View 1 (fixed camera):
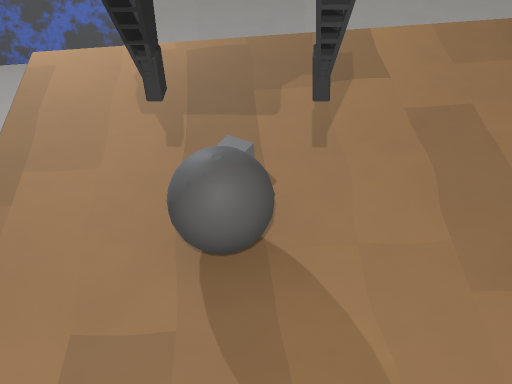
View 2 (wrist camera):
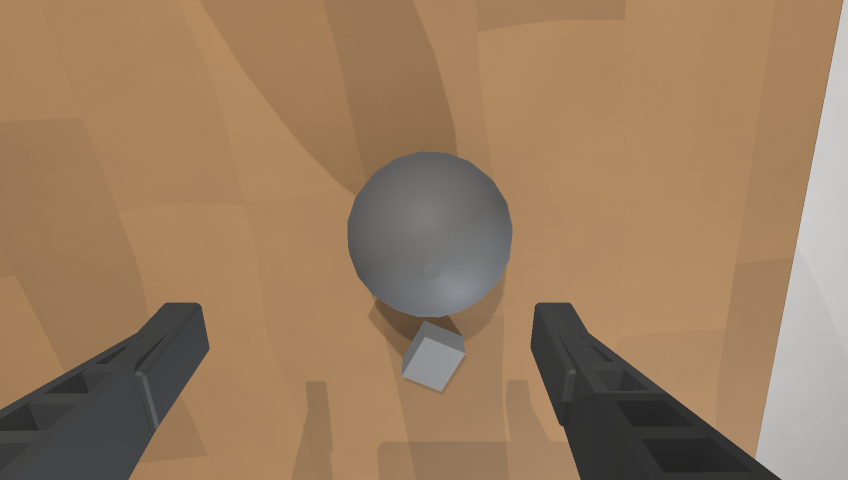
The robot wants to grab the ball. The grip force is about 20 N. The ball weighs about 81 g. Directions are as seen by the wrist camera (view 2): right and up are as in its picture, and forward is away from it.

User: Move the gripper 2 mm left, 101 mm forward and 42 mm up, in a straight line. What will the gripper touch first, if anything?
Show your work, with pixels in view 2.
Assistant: Path of the gripper's tip: [370, 326] to [391, 191]
Height above the table: 110 mm to 1 mm
After 55 mm, a finger hits the ball at [494, 252].
Answer: The ball
